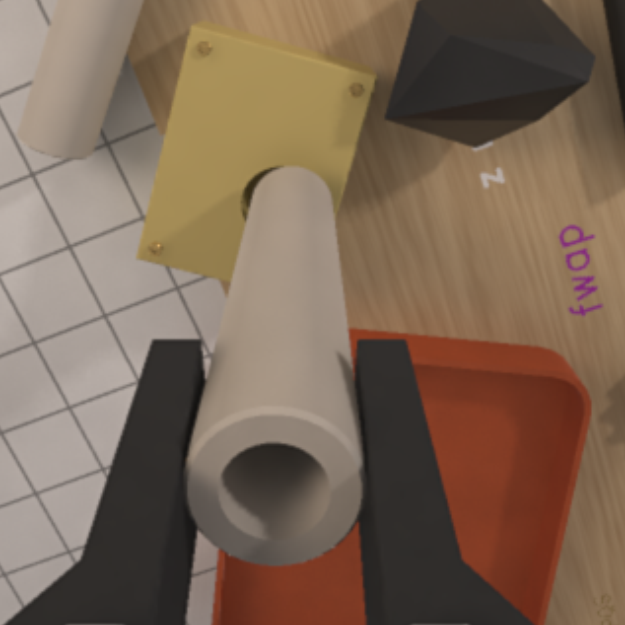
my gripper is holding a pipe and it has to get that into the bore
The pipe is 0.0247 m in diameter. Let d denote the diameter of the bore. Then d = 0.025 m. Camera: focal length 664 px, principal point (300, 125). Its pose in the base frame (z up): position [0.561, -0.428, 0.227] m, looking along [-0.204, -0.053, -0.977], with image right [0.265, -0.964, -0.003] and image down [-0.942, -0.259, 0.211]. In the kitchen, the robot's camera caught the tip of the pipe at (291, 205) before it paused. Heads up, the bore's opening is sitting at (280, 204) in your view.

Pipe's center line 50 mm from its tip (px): (287, 275)
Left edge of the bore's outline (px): (241, 201)
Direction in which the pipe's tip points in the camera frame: [0.01, -0.21, 0.98]
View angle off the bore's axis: 19 degrees
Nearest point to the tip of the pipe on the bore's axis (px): (279, 212)

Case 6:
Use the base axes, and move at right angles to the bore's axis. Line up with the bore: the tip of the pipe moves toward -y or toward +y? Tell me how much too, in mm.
+y, 3.0 mm

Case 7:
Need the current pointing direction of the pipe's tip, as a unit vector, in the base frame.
[0.00, -0.01, -1.00]

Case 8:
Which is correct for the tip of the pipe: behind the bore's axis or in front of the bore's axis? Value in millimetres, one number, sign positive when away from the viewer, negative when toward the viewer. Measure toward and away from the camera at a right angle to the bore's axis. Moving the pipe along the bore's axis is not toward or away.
-2.7

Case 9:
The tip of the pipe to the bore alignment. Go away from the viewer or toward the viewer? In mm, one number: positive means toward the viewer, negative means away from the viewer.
-2.7

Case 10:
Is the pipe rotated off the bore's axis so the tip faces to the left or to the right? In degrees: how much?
0 degrees

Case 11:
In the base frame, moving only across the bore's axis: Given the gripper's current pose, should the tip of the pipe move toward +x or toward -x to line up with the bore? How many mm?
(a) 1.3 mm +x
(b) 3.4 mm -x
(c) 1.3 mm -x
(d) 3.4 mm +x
b

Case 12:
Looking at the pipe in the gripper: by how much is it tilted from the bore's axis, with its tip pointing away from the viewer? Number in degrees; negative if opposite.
0

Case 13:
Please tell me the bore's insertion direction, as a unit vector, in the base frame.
[0.00, 0.00, -1.00]

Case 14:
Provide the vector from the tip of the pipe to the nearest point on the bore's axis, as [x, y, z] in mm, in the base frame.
[-3.4, 3.0, 0.0]
